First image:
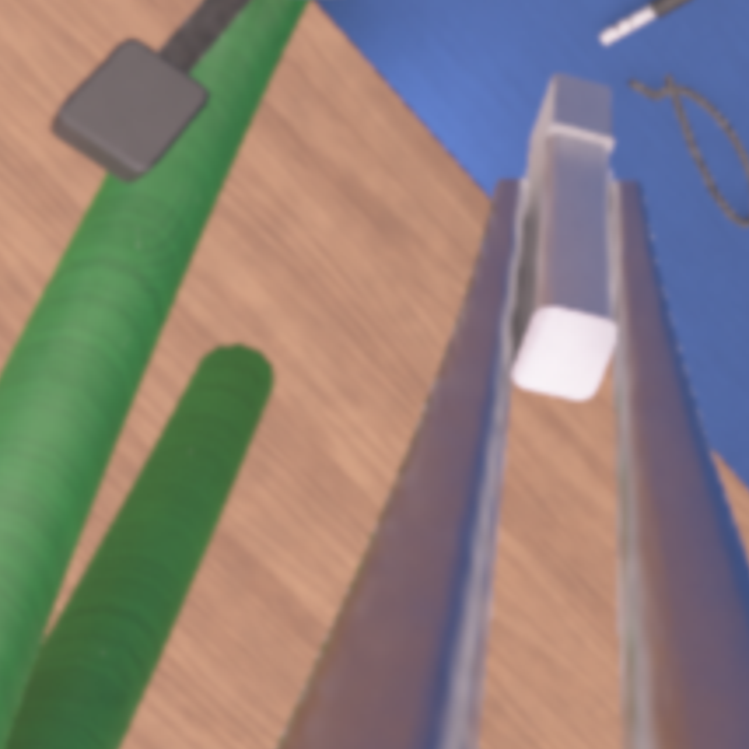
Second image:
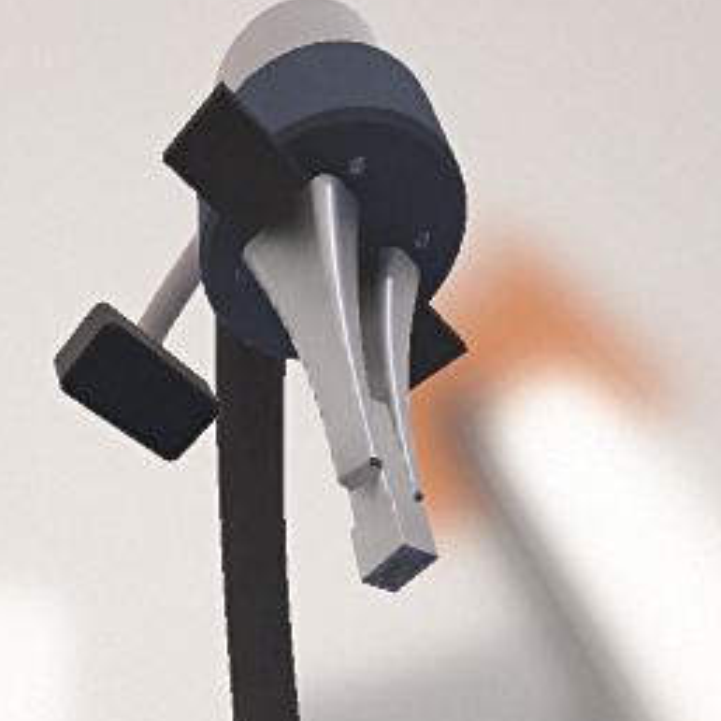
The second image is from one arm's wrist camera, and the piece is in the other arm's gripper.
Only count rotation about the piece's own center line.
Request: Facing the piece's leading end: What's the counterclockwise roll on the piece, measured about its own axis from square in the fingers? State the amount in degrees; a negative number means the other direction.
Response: 16.2
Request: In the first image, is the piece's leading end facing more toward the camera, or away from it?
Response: away
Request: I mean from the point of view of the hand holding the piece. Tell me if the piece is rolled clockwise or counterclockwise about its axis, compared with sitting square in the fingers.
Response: clockwise
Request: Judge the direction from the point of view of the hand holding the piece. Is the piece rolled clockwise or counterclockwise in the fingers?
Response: clockwise
